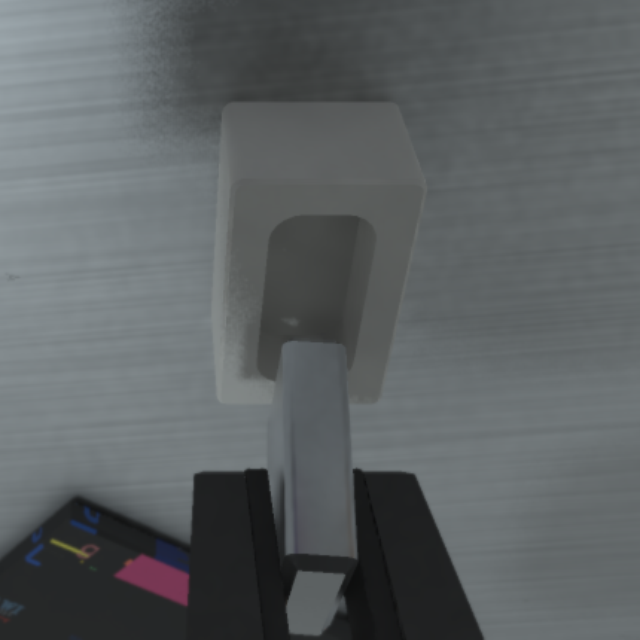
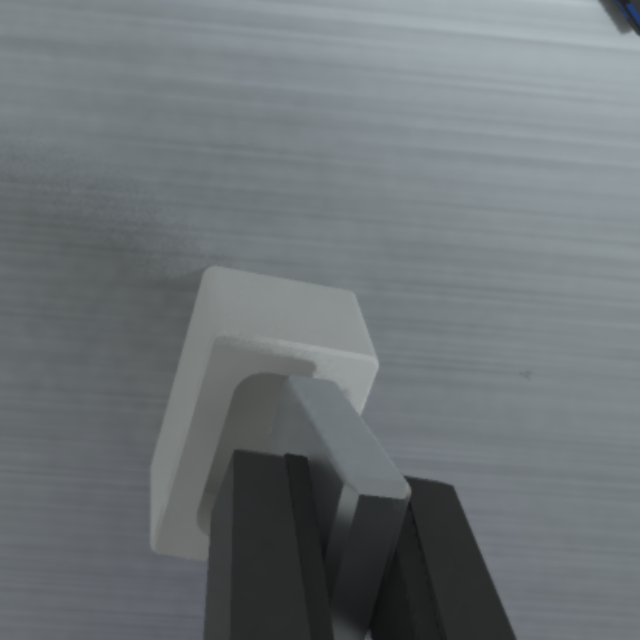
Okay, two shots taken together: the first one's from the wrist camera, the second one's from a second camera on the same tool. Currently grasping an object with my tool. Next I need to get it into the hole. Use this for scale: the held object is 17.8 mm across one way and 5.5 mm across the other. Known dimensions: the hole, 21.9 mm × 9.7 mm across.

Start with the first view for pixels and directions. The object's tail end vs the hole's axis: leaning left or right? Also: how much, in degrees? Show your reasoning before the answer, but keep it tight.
Leading end at (303, 382)
20 mm back along its center line: (309, 600)
If it were straight, that would be at (334, 576)
The difference has a component of 30.4 px left
At about 12.63 px/mm, that's 30.4 / 12.63 = 2.4 mm
Its tail end leans asin(2.4 / 20) = 7° that way, so its leading end points right
Final answer: 7 deg left
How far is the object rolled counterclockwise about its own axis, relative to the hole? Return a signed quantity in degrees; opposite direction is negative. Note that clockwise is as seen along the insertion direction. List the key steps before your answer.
Across its leading end, its midline runs from (284, 381) to (322, 383)
Matched to the hole, that would run from (284, 381) to (322, 383)
So it's rolled about 0°
Final answer: 0
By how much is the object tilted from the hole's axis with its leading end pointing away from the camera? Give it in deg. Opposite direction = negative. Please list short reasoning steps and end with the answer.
If it were straight, the object would be seen about 49° from end-on
It's seen about 61° from end-on
Its tail end leans 61 - 49 = 12° farther from the camera, so its leading end points closer to the camera
Final answer: -12
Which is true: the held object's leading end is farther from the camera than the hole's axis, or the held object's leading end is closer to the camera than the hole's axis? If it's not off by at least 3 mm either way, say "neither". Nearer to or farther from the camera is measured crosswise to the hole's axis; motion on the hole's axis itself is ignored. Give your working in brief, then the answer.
The first view: leading end at (303, 382), hole at (313, 305)
The second view: leading end at (289, 458), hole at (260, 462)
Let g be the gap along the axis, d the offset away from the first view's camera, and s the offset to the right in the first view
s ≈ -2.1 mm
In the first view it looks 7.0 mm out along the axis: 0.7 g + 0.71 d + 0.01 s = 7.0
In the second view it looks 0.1 mm out along the axis: 0.65 g - 0.75 d - 0.12 s = 0.1
Solving: g = 5.2 mm, d = 4.7 mm
Final answer: farther
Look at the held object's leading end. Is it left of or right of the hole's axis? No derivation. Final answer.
left
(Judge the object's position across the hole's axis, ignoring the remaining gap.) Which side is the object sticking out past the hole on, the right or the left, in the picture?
left
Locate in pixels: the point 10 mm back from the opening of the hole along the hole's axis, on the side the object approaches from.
(328, 385)
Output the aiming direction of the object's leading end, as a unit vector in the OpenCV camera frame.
[0.07, -0.78, 0.62]
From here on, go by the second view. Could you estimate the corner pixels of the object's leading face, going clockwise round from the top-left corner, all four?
(290, 380), (326, 385), (288, 533), (254, 530)
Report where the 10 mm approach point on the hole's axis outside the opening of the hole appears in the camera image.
(270, 534)
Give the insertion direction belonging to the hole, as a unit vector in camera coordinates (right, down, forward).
[-0.02, -0.44, 0.90]
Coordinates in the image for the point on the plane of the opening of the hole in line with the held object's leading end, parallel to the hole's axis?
(283, 424)
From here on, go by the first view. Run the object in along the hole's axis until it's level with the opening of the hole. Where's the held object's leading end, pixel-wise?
(297, 342)
